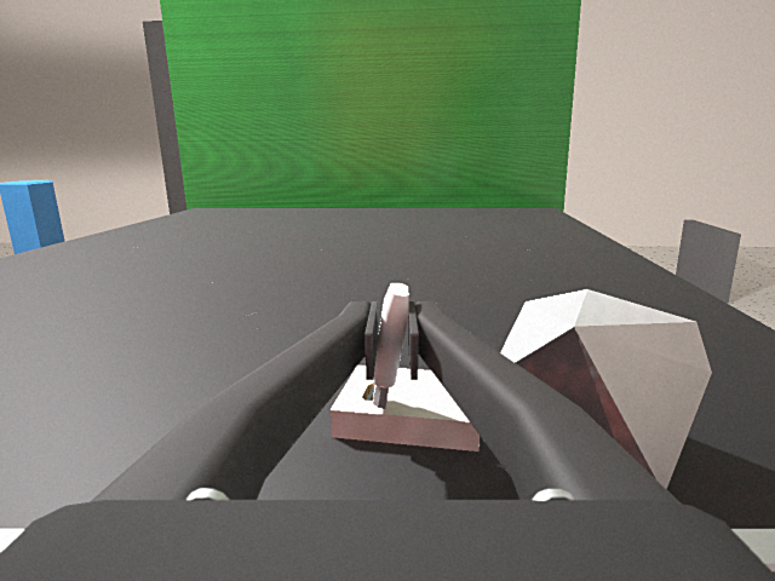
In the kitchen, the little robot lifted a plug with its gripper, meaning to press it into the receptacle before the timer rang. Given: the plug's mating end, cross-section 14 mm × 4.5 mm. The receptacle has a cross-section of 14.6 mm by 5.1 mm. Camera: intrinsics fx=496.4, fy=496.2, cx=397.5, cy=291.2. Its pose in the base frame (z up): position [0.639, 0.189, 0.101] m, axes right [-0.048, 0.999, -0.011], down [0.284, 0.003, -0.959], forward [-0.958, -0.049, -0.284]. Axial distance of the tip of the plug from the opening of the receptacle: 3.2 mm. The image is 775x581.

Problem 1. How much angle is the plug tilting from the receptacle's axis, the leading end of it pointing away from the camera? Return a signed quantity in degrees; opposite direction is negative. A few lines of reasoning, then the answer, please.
Leading end at (379, 398)
30 mm back along its center line: (393, 320)
If it were straight, that would be at (377, 318)
The difference has a component of 0.9 px nearer to the camera
At about 1.0 px/mm, that's 0.9 / 1.0 = 0.9 mm
Its back end leans asin(0.9 / 30) = 2° that way, so its leading end points further from the camera
Answer: +2
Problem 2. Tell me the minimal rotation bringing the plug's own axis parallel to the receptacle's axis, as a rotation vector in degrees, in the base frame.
[10, -1, 0]
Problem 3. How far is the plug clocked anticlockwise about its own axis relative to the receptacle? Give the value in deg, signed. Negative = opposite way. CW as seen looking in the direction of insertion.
+11
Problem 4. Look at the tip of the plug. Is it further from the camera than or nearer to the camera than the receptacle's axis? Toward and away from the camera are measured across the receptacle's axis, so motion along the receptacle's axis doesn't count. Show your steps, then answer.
Leading end at (379, 398), receptacle at (371, 391)
Gap along the axis ≈ 3.2 mm
Pushed straight in, it lands at (379, 406)
Its miss has a component of 15.3 px nearer to the camera
Scale that way ≈ 1.33 px/mm
Offset = 15.3 / 1.33 = 11.5 mm
Answer: Nearer
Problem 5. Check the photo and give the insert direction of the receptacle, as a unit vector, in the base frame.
[0.00, 0.00, -1.00]
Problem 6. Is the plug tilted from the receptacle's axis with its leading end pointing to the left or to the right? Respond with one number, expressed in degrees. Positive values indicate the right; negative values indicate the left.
-10
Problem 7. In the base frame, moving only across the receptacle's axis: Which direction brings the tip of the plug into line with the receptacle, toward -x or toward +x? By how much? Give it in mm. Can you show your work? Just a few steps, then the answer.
Move to the right ≈ -3.0 mm, along [-0.10, 0.99, 0.00]
Move further from the camera ≈ 11.5 mm, along [-0.99, -0.10, 0.00]
x: -3.0 × -0.1 + 11.5 × -0.99 = -11.1 mm
Answer: -x, 11.1 mm
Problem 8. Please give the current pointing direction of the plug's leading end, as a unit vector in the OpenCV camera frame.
[-0.17, 0.94, 0.30]
